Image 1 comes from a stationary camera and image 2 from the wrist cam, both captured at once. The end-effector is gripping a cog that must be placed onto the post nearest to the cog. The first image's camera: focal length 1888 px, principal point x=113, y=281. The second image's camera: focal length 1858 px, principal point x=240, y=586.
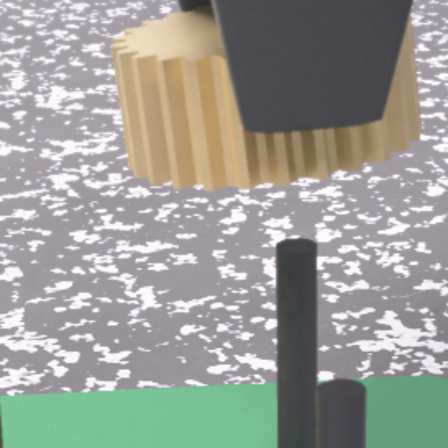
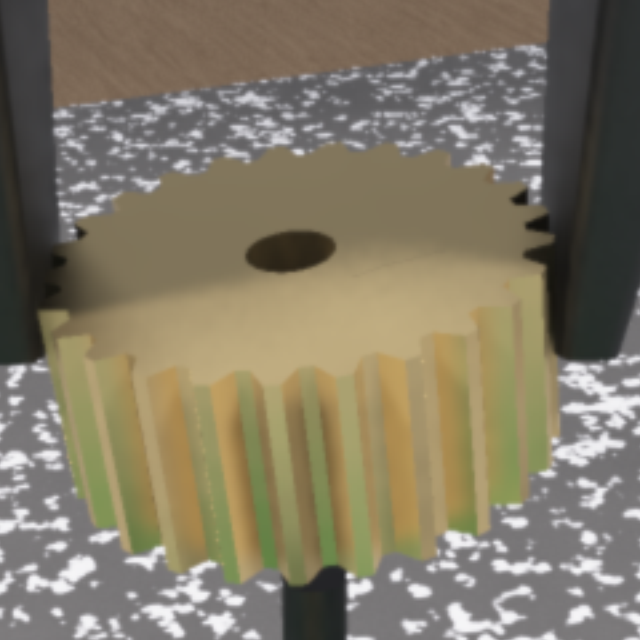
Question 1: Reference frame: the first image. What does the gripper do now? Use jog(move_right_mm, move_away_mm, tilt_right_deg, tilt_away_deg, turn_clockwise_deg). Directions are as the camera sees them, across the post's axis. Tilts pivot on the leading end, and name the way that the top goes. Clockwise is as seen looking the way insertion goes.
jog(2.6, 0.7, 6, -4, 0)
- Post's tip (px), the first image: x=296, y=245
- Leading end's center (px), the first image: x=274, y=146
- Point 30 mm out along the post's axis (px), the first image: x=295, y=4
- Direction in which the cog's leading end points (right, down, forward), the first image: [0.14, 0.94, 0.31]
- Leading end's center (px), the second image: x=313, y=439
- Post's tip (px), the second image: x=314, y=574
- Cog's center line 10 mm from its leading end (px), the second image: x=298, y=315
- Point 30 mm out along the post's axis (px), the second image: x=306, y=198
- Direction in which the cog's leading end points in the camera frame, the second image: [0.13, 0.80, 0.59]
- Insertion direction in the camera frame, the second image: [0.04, 0.85, 0.52]
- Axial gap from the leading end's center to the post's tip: 13 mm
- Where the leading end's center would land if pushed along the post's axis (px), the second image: x=316, y=593
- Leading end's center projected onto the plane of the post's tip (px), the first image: x=275, y=247
